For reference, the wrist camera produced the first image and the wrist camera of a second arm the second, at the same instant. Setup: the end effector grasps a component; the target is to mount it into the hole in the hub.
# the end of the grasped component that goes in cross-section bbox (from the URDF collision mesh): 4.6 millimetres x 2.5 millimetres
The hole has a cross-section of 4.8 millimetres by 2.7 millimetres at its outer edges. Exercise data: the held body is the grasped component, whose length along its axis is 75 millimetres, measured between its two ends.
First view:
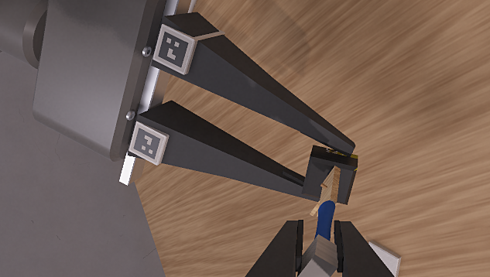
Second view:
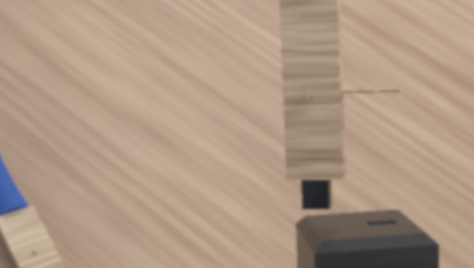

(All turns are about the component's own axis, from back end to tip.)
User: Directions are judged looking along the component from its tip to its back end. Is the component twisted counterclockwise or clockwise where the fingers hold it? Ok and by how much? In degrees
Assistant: 31 degrees counterclockwise
